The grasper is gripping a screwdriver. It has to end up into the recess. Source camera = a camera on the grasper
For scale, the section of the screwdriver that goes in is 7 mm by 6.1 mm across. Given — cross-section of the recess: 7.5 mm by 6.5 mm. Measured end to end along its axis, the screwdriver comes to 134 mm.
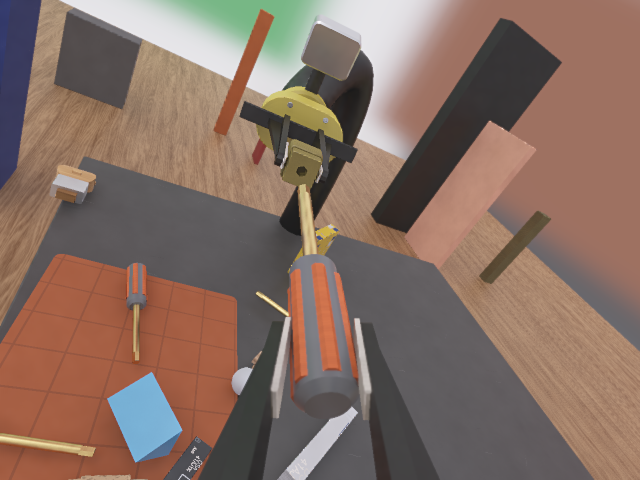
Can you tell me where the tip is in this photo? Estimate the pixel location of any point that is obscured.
[303, 188]

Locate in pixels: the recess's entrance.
[301, 171]

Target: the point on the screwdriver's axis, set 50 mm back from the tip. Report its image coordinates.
[309, 239]

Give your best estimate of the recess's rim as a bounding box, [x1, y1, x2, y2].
[296, 166, 307, 176]

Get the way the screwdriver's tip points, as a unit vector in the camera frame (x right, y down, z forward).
[-0.09, -0.58, 0.81]

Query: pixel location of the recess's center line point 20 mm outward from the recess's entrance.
[302, 181]

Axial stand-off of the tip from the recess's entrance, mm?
29.6 mm

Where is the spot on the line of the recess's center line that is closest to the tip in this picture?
[302, 187]

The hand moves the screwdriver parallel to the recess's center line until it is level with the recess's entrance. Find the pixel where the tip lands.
[302, 173]

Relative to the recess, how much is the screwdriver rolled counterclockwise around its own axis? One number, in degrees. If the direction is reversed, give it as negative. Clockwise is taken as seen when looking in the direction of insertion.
6

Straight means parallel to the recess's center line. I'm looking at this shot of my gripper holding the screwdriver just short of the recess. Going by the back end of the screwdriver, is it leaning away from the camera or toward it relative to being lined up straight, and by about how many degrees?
Away from the camera, 8°

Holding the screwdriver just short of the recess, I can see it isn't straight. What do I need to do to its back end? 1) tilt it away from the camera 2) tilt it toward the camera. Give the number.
2

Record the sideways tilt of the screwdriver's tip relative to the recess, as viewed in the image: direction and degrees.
Left, 2°
